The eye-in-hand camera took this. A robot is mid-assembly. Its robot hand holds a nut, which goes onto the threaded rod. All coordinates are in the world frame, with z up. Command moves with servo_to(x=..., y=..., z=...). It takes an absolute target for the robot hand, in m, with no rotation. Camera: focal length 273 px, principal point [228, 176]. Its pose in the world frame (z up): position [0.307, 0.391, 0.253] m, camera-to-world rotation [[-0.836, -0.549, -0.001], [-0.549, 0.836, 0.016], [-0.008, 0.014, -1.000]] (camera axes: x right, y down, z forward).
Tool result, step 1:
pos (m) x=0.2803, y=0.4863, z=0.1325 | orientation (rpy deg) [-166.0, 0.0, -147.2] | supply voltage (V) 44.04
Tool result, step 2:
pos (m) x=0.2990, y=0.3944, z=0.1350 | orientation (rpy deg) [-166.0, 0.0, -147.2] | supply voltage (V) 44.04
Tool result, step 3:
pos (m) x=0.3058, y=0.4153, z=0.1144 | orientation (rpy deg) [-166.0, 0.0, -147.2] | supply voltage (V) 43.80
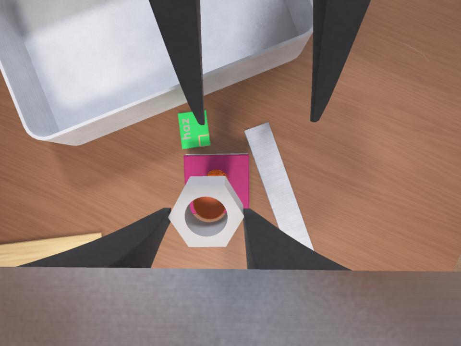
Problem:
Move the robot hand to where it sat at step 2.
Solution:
servo_to(x=0.2990, y=0.3944, z=0.1350)
